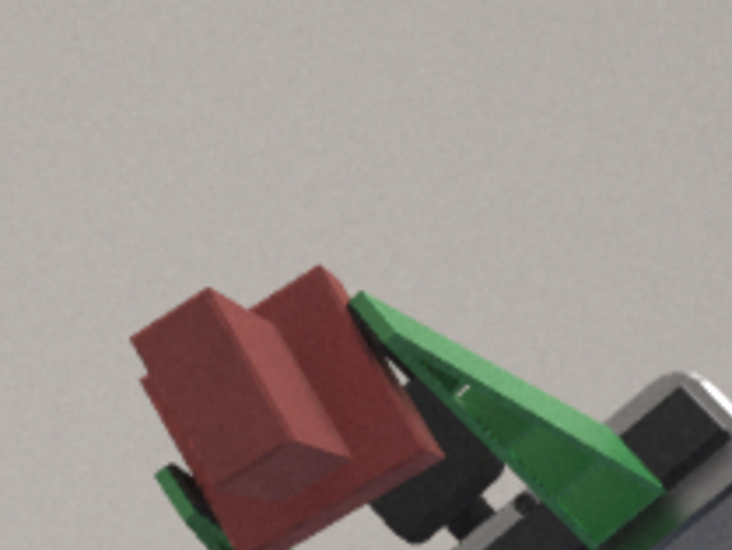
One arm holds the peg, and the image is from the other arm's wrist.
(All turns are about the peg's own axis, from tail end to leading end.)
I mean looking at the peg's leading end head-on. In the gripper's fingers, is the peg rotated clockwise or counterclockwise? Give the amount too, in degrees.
10° clockwise
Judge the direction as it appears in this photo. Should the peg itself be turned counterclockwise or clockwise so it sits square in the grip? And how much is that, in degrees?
10° counterclockwise
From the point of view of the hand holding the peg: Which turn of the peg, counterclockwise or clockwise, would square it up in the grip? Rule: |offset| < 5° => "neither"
clockwise
